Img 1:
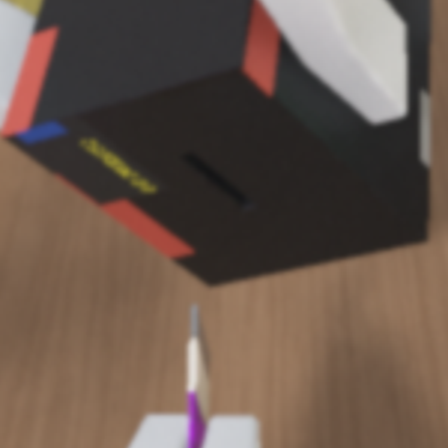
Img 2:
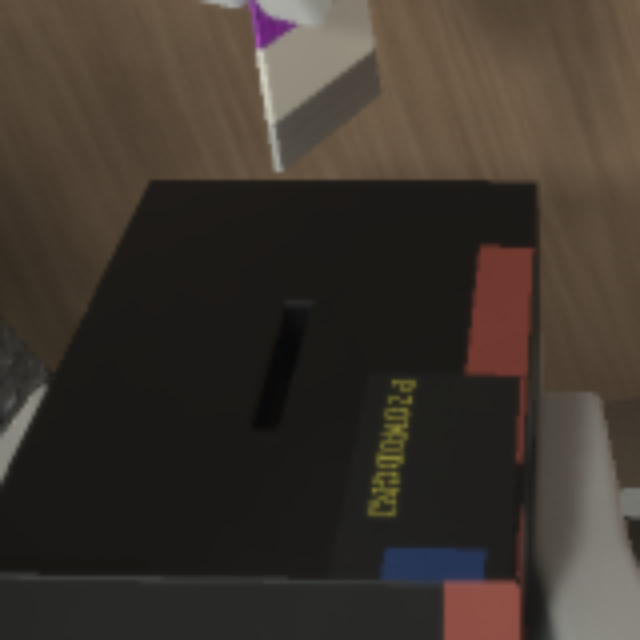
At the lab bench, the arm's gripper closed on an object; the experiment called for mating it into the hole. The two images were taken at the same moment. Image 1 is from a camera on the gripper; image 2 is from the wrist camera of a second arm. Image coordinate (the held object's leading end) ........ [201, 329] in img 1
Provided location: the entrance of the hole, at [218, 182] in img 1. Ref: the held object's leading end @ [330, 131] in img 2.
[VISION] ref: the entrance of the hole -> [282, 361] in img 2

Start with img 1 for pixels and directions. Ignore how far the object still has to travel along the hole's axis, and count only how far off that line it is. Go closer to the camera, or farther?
Closer.
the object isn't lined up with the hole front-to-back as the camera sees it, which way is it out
back, away from the camera
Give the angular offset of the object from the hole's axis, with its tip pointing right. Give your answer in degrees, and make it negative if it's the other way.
-7
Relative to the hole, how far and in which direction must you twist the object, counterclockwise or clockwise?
Twist it 28° counterclockwise.
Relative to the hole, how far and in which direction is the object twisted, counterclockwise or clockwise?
It's twisted 28° clockwise.
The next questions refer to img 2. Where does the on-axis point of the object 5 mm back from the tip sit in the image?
[321, 72]
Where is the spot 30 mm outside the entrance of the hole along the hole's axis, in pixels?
[267, 4]
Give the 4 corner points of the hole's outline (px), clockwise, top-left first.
[286, 302], [310, 302], [277, 427], [250, 427]
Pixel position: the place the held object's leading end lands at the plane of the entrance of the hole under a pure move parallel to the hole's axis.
[337, 318]
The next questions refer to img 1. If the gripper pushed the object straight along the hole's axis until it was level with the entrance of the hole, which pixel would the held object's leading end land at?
[219, 205]
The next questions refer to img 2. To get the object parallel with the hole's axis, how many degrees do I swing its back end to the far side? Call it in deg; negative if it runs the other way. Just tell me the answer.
-4
